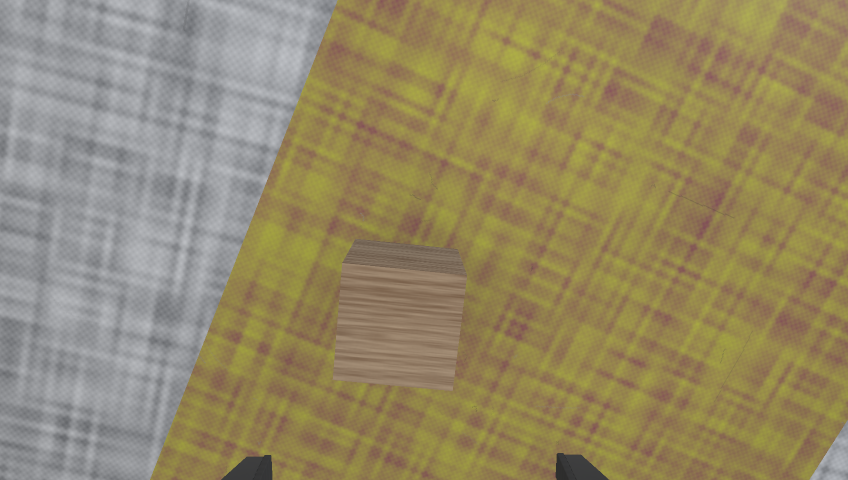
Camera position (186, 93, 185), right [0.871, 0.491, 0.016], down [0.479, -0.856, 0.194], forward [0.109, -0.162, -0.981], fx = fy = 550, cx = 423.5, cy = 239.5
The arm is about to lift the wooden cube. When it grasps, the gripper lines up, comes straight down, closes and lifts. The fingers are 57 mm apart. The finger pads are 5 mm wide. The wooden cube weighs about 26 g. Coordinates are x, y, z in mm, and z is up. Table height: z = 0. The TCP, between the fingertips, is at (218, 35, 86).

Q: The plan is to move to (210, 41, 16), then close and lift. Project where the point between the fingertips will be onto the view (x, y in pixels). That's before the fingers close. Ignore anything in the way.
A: (400, 310)

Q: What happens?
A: It's held firmly, and lifts cleanly.
